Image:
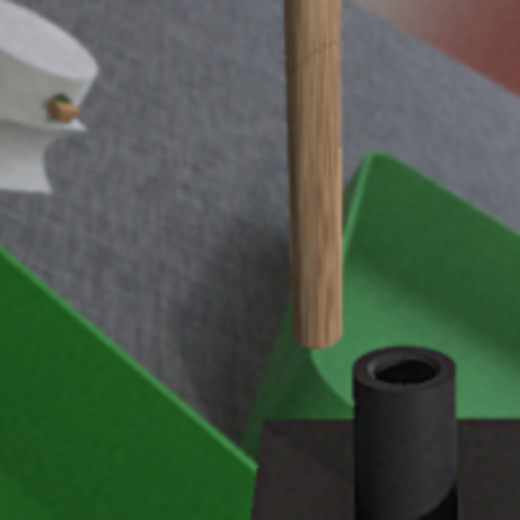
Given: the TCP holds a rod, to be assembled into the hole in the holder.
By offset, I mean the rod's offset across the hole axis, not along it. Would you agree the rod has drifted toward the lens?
No

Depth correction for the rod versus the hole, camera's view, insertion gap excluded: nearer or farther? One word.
nearer

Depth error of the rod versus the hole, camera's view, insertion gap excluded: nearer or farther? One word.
farther

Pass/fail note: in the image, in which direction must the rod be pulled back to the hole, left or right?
Right

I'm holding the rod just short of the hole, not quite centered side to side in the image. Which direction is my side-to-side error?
Leftward.

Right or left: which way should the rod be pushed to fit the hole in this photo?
It should be pushed to the right.

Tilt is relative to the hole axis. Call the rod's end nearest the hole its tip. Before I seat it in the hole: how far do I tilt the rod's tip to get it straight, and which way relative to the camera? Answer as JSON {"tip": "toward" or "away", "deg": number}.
{"tip": "toward", "deg": 11.9}
